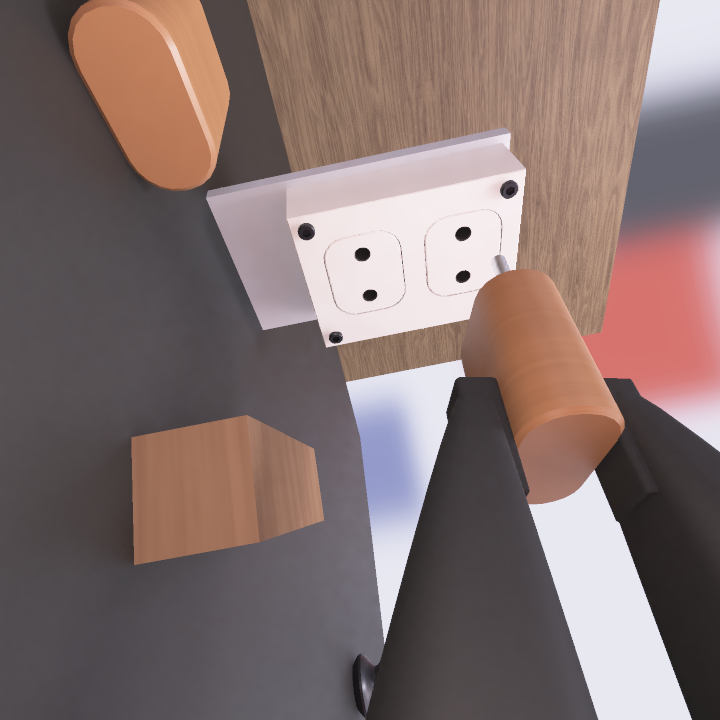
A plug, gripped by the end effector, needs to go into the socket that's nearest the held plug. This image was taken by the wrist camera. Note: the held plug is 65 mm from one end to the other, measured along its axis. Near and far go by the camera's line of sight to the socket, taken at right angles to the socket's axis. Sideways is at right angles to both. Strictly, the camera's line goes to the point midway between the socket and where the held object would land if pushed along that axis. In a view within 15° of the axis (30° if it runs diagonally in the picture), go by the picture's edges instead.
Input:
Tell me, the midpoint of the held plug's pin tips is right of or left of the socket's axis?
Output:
right
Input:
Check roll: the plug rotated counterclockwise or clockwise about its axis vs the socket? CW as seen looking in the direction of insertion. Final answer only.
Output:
clockwise
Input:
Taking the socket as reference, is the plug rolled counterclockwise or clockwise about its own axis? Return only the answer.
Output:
clockwise
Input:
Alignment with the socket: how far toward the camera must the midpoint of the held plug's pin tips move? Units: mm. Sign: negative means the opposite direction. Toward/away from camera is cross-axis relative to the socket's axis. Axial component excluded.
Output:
-6.4
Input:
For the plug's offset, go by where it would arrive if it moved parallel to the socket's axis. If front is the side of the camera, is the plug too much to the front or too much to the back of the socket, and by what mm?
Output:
Too much to the front, 6.4 mm.
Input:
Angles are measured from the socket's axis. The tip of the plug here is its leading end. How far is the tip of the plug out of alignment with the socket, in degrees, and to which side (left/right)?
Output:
5 degrees, right
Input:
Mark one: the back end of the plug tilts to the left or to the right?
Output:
left
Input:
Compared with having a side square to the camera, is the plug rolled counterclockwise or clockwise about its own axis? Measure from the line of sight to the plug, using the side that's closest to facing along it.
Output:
clockwise
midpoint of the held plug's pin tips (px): (490, 285)
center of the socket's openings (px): (463, 256)
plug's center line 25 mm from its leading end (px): (509, 339)
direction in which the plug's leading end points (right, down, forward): [-0.01, -0.72, 0.69]
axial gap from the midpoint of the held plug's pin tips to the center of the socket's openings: 28.8 mm
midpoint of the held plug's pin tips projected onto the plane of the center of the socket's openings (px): (465, 238)
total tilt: 6°
